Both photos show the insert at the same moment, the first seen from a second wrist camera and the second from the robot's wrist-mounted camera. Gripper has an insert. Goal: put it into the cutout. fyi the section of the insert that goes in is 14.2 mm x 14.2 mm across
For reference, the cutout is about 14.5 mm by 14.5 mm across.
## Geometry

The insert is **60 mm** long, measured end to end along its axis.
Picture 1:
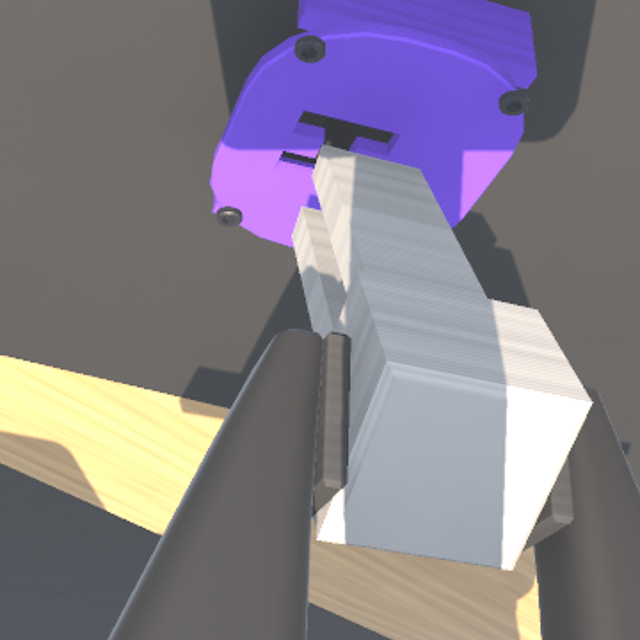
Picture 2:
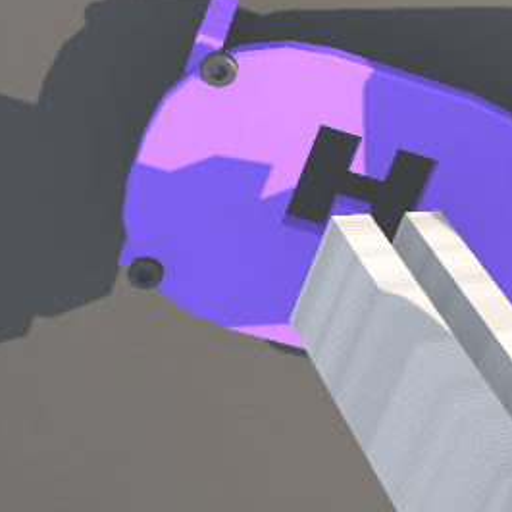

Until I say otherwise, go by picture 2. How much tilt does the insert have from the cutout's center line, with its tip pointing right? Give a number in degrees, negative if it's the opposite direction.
-29
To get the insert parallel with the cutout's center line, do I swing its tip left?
No
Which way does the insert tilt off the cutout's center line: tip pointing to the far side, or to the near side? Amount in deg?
Near side, 7°
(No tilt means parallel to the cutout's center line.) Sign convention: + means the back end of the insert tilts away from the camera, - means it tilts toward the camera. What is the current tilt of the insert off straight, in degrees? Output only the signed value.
+7
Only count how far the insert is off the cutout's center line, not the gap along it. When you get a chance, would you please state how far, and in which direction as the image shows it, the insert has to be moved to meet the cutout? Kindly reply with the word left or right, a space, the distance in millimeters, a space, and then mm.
left 1.5 mm
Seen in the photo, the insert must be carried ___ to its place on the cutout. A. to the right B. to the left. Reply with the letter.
B
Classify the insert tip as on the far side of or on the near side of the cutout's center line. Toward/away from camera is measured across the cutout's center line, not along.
Far side
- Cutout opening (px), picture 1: (335, 153)
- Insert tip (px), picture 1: (355, 202)
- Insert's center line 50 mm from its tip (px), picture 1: (432, 415)
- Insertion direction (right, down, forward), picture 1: [0.01, -0.81, 0.59]
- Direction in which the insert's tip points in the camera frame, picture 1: [-0.14, -0.42, 0.90]
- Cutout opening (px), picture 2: (359, 192)
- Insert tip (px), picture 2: (365, 264)
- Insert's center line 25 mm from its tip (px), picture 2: (477, 433)
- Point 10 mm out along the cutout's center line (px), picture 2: (354, 243)
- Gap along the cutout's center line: 9.8 mm
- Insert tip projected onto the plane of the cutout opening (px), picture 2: (370, 213)
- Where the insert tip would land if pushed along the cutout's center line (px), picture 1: (355, 148)
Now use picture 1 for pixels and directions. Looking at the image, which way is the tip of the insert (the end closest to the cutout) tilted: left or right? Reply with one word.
left
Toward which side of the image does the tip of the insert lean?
Left
